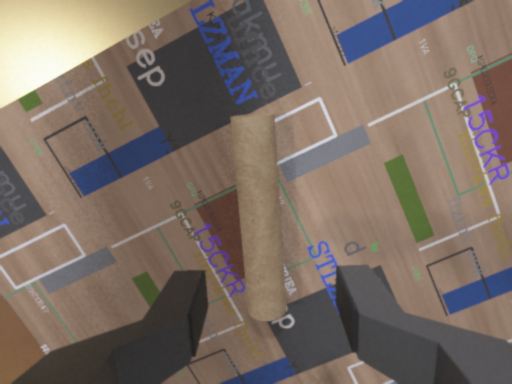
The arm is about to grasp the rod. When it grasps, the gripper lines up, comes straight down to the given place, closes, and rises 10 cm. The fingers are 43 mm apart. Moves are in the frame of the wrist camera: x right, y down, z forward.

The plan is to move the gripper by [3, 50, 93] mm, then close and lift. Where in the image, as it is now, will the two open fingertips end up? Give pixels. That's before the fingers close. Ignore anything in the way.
[232, 330] and [305, 328]

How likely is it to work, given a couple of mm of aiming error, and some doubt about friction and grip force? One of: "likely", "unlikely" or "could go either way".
unlikely
